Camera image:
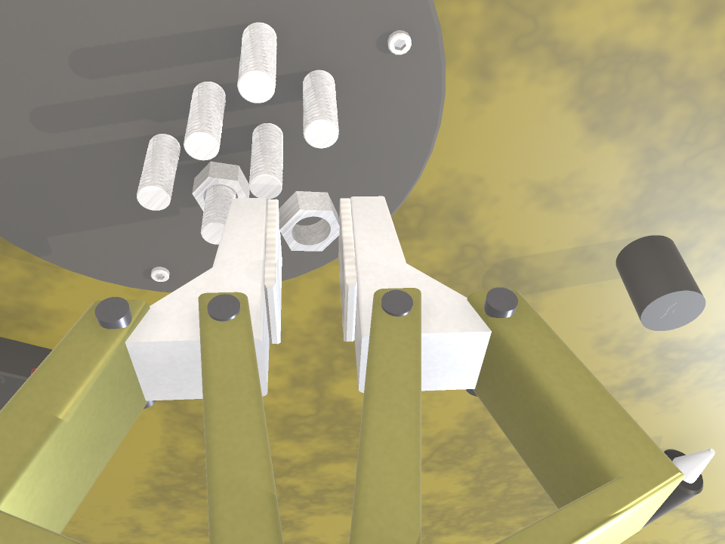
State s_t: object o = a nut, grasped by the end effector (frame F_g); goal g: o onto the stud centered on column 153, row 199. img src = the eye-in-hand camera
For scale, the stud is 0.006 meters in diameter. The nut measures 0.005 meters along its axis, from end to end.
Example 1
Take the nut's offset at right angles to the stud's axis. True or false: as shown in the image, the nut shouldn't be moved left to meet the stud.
False

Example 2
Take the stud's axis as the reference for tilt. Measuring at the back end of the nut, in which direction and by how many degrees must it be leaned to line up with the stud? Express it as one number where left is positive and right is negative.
+7°

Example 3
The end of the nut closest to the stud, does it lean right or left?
It leans left.

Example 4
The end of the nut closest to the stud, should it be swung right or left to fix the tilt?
It should be swung right.
